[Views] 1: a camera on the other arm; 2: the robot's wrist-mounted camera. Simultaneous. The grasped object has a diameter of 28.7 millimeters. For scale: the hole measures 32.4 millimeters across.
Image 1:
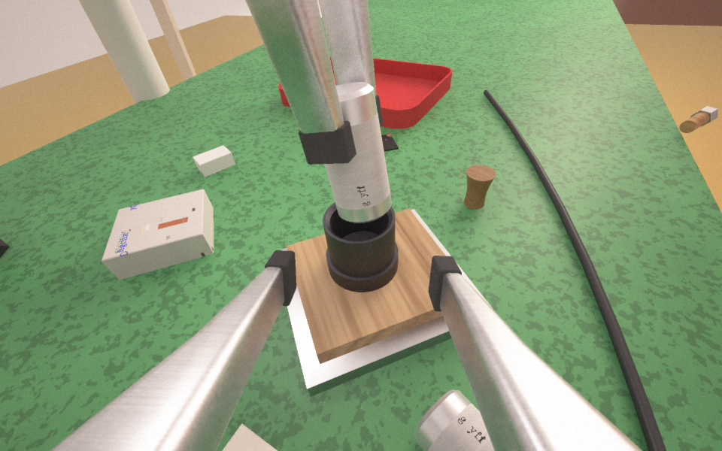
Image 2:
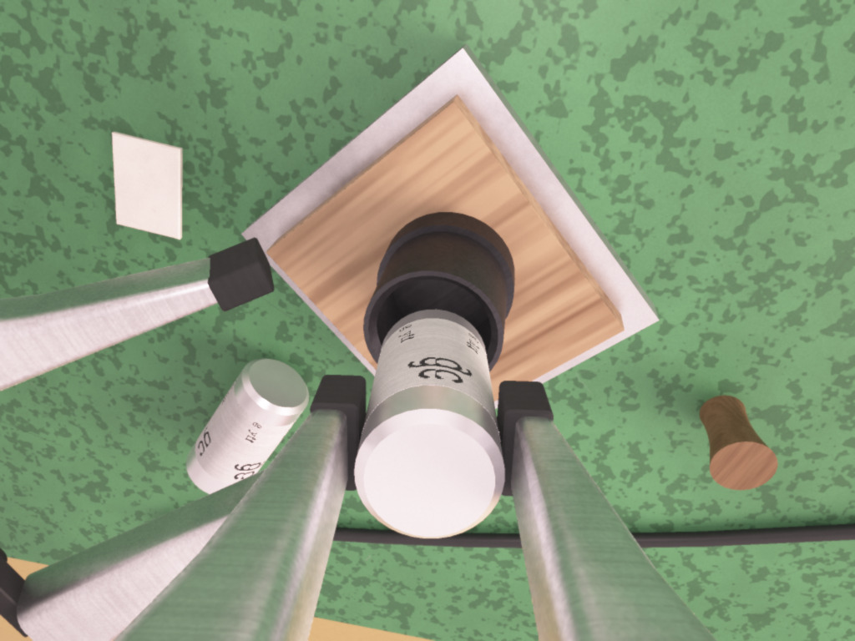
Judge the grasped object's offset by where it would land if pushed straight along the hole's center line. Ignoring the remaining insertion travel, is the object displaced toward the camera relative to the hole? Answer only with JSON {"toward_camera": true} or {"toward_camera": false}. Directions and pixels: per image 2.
{"toward_camera": false}
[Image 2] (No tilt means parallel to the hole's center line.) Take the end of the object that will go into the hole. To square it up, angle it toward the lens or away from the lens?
Toward the lens
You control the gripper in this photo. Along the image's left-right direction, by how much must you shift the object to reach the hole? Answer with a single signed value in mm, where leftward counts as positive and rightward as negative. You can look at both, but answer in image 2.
+1.7 mm
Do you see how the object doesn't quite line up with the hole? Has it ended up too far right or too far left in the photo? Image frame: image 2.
It's ended up too far right.
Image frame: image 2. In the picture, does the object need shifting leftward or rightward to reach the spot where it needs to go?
It needs shifting leftward.
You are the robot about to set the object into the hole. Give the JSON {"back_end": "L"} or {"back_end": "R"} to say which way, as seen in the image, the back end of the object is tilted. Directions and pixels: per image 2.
{"back_end": "R"}
